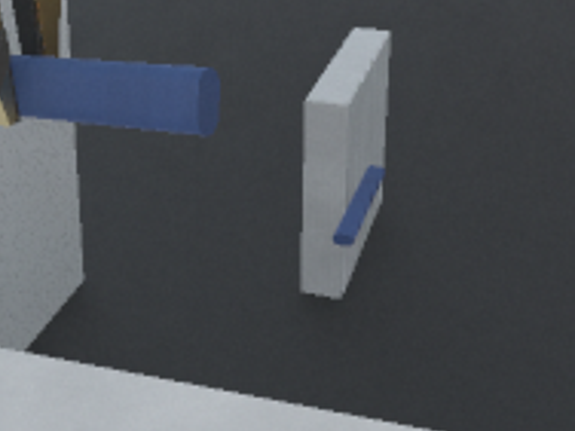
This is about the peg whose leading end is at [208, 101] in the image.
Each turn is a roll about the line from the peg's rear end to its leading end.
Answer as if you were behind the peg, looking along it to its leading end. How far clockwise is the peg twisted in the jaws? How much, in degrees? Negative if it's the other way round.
-15
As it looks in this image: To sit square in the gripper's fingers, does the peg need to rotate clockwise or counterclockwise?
counterclockwise
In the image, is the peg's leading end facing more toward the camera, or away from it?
toward
